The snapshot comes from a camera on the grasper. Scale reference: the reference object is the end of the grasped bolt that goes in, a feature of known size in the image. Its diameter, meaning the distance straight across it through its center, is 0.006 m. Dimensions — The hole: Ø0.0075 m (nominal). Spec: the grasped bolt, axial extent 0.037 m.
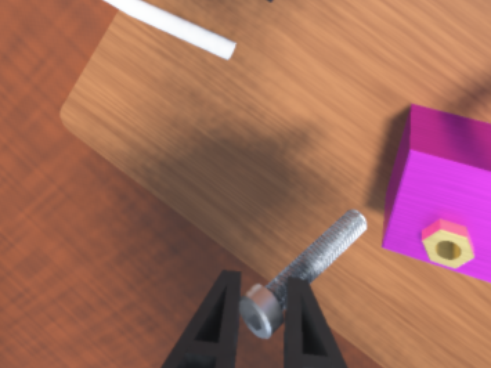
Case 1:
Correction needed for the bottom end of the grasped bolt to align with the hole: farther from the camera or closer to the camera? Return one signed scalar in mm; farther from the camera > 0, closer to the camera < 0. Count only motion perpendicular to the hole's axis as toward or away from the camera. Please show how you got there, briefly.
Tip at (357, 219), hole at (448, 250)
Gap along the axis ≈ 28.7 mm
Pushed straight in, it lands at (367, 147)
Its miss has a component of 90.8 px closer to the camera
Scale that way ≈ 2.66 px/mm
Offset = 90.8 / 2.66 = 34.1 mm
Answer: 34.1
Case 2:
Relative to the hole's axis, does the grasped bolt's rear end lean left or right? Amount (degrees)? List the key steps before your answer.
Tip at (357, 219)
30 mm back along its center line: (276, 296)
If it were straight, that would be at (342, 329)
The difference has a component of 70.3 px left
At about 4.88 px/mm, that's 70.3 / 4.88 = 14.4 mm
Its rear end leans asin(14.4 / 30) = 29° that way, so its tip points right
Answer: 29 deg left
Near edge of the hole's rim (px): (448, 240)
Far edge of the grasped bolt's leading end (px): (357, 228)
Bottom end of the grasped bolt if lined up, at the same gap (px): (452, 338)
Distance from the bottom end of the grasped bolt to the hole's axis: 41.5 mm
